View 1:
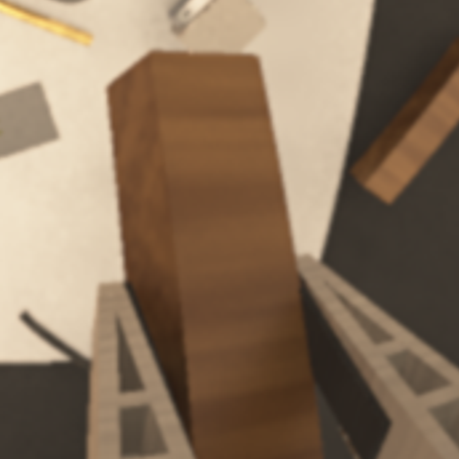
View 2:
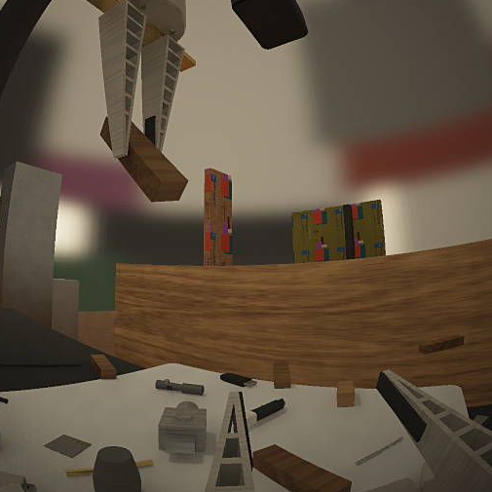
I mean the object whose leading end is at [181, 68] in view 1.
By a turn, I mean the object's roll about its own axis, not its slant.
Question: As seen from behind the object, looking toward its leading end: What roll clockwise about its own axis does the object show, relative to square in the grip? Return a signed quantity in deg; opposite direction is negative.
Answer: +17

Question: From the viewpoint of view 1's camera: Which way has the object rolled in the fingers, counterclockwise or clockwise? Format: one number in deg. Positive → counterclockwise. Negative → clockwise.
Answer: -17

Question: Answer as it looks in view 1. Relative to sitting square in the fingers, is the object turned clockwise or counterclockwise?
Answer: clockwise

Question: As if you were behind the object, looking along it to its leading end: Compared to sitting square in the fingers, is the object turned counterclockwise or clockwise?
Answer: clockwise
